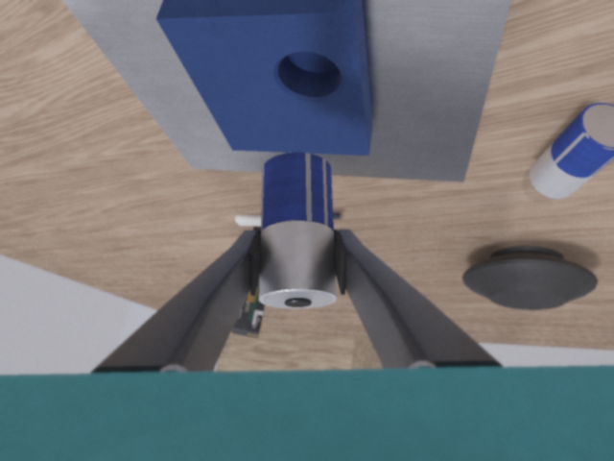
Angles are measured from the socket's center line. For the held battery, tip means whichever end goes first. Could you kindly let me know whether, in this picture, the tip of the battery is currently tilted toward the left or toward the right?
The tip is tilted toward the left.

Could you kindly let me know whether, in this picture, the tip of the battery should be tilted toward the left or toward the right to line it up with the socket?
The tip should be tilted toward the right.

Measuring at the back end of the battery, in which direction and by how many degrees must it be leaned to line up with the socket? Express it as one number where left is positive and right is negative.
+10.1°

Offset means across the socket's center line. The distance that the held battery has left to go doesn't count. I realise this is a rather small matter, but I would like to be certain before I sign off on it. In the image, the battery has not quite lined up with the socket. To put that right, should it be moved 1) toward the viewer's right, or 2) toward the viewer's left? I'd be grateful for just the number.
2

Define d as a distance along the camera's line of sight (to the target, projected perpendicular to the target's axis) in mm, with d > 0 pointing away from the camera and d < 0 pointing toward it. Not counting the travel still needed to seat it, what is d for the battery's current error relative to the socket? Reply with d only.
-2

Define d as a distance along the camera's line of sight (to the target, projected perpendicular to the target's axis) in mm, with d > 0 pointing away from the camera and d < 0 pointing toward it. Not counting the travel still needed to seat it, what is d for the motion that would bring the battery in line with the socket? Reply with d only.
2

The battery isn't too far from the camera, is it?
No, it isn't.
